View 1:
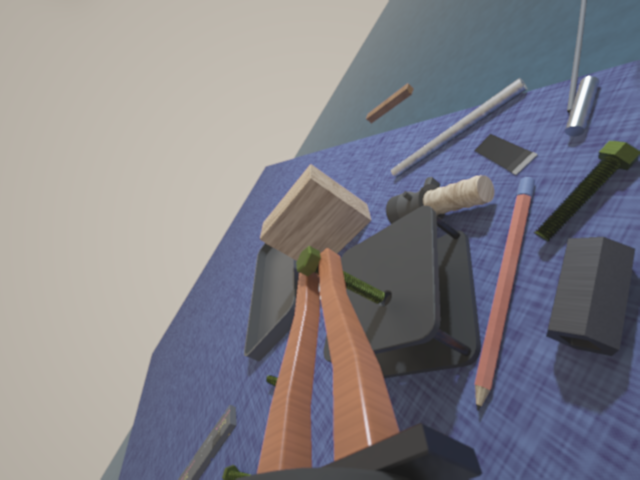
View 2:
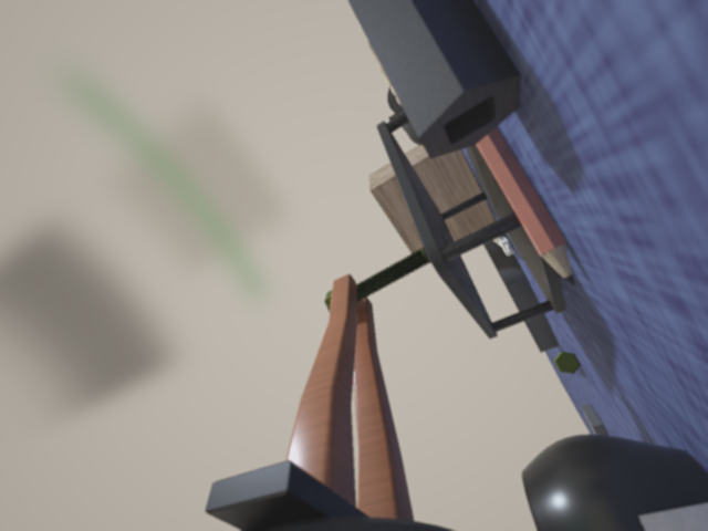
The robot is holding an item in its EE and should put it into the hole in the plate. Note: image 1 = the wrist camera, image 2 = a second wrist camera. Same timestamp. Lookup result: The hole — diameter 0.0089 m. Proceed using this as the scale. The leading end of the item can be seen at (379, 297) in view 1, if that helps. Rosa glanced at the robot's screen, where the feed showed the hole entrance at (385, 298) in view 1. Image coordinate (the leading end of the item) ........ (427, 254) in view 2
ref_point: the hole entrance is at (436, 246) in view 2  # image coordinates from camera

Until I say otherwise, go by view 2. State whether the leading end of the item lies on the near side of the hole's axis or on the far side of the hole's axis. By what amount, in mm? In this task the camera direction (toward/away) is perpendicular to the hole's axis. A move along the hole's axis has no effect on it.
2.0 mm to the near side
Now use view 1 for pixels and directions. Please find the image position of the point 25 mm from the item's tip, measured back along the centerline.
(343, 279)
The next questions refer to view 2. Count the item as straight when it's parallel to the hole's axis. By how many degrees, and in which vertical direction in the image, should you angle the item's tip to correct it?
3° down
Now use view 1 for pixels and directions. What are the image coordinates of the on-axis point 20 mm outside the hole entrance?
(358, 282)
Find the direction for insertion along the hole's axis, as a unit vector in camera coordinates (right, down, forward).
[0.79, 0.49, 0.36]
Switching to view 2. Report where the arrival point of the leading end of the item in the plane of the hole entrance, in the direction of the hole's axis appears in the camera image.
(437, 249)
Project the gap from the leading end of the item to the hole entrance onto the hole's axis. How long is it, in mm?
4.9 mm
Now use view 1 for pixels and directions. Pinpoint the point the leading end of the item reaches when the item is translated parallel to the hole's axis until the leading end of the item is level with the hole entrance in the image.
(386, 301)
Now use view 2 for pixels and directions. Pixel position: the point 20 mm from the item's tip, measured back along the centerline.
(387, 276)
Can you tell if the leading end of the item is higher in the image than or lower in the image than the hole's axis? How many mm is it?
1.4 mm lower
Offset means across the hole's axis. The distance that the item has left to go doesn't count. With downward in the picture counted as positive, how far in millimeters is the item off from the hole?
+1.4 mm
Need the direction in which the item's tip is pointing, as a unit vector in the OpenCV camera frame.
[0.80, -0.48, -0.36]
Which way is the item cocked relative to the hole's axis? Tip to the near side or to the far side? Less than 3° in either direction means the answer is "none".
none
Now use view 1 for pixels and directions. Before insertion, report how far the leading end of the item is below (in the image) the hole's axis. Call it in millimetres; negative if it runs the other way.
1.3
